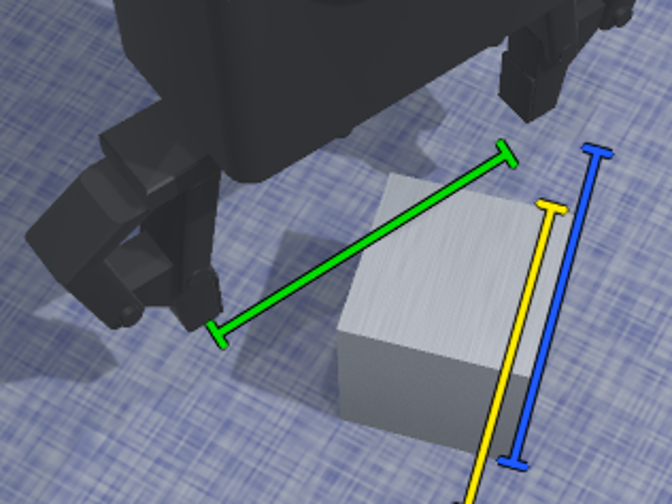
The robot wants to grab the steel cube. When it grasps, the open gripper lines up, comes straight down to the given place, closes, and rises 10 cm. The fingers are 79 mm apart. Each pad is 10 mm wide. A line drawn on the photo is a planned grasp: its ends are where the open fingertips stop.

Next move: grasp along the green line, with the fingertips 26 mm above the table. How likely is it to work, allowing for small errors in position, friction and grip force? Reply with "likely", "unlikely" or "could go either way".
unlikely
